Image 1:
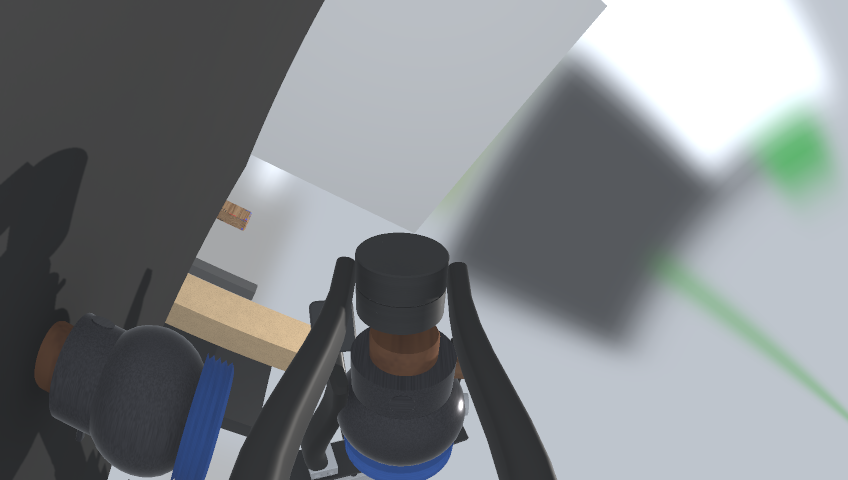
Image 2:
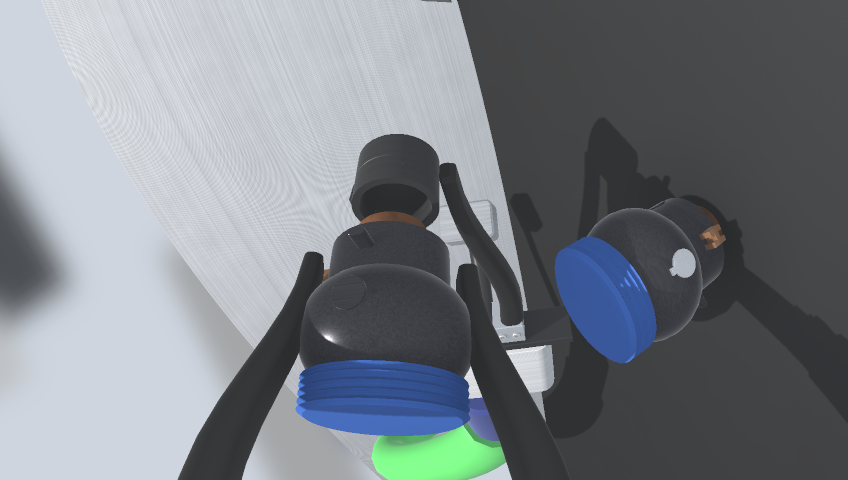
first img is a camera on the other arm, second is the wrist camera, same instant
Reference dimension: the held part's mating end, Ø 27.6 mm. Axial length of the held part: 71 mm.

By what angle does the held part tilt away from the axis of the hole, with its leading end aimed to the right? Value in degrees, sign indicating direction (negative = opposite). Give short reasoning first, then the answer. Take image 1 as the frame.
Leading end at (405, 331)
50 mm back along its center line: (400, 415)
If it were straight, that would be at (401, 415)
The difference has a component of 1.3 px to the left
At about 2.19 px/mm, that's 1.3 / 2.19 = 0.6 mm
Its tail end leans asin(0.6 / 50) = 1° that way, so its leading end points to the right
Final answer: +1
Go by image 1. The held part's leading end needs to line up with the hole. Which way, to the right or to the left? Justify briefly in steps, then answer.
Leading end at (405, 331), hole at (400, 307)
Gap along the axis ≈ 8.3 mm
Pushed straight in, it lands at (405, 314)
Its miss has a component of 6.1 px to the right
Scale that way ≈ 2.64 px/mm
Offset = 6.1 / 2.64 = 2.3 mm
Final answer: Left
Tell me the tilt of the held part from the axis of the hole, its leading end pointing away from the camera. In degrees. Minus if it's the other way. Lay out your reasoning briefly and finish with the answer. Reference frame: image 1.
Leading end at (405, 331)
50 mm back along its center line: (400, 415)
If it were straight, that would be at (401, 415)
The difference has a component of 0.2 px further from the camera
At about 1.62 px/mm, that's 0.2 / 1.62 = 0.1 mm
Its tail end leans asin(0.1 / 50) = 0° that way
Final answer: 0
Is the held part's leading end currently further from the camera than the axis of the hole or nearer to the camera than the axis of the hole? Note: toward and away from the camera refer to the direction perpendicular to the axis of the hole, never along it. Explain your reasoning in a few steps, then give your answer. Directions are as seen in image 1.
Image 1: leading end at (405, 331), hole at (400, 307)
Image 2: leading end at (392, 233), hole at (395, 208)
Let g be the gap along the axis, d the offset away from image 1's camera, and s the offset to the right in image 1
s ≈ 2.3 mm
In image 1 it looks 9.3 mm out along the axis: 0.82 g - 0.58 d = 9.3
In image 2 it looks -0.4 mm across the axis (right is positive): -0.39 d - 0.92 s = -0.4
Solving: g = 8.2 mm, d = -4.4 mm
Final answer: Nearer
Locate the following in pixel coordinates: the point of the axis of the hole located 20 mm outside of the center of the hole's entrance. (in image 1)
(398, 347)
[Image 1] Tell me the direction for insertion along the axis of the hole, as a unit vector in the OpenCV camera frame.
[0.07, -0.90, -0.43]
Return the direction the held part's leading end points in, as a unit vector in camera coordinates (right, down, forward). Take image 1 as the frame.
[0.09, -0.90, -0.43]
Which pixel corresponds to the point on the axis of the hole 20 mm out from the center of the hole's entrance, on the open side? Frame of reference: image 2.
(391, 252)
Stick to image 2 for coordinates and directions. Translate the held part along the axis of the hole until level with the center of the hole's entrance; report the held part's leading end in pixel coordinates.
(393, 216)
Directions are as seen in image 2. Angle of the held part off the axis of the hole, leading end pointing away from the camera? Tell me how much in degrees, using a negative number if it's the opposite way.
0
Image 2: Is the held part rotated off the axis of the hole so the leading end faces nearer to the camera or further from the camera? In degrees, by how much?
0 deg
